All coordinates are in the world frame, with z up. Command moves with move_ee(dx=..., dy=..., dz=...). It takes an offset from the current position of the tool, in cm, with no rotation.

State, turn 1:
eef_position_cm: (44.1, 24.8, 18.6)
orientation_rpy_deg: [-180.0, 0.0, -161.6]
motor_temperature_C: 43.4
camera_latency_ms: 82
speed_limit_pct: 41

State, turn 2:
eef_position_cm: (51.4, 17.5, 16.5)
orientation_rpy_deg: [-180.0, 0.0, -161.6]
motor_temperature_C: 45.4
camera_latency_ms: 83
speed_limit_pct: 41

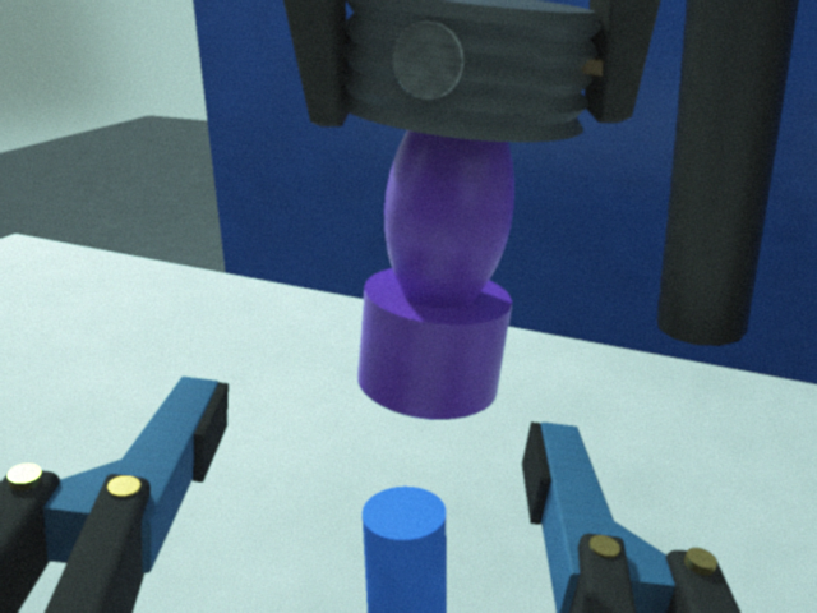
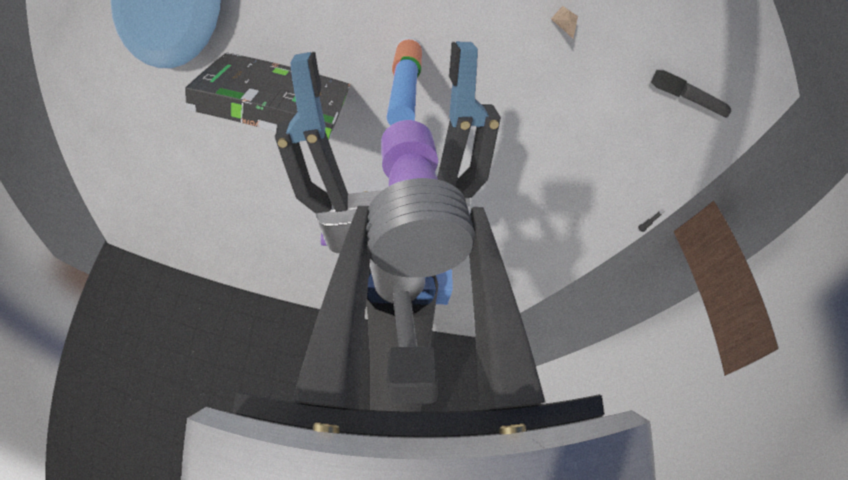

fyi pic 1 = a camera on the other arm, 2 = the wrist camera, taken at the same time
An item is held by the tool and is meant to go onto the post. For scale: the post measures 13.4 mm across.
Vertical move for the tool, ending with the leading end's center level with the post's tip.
move_ee(dx=0.0, dy=0.0, dz=-2.2)

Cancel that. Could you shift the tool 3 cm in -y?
move_ee(dx=0.0, dy=-3.0, dz=0.0)
